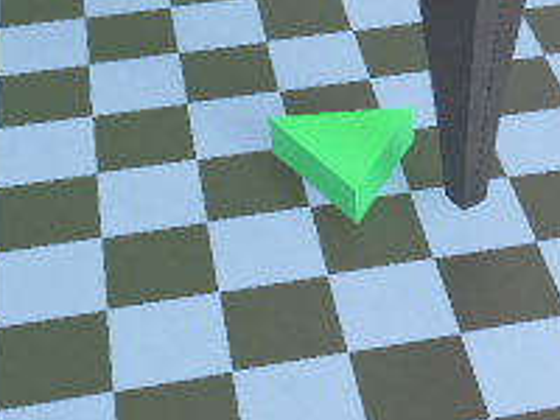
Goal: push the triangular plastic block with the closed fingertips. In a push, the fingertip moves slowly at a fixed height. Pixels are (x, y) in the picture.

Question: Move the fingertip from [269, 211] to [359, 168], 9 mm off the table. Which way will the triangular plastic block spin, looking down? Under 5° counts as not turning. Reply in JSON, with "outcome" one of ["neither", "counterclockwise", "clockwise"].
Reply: {"outcome": "counterclockwise"}

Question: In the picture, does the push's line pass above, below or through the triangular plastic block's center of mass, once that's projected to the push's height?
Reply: Below it
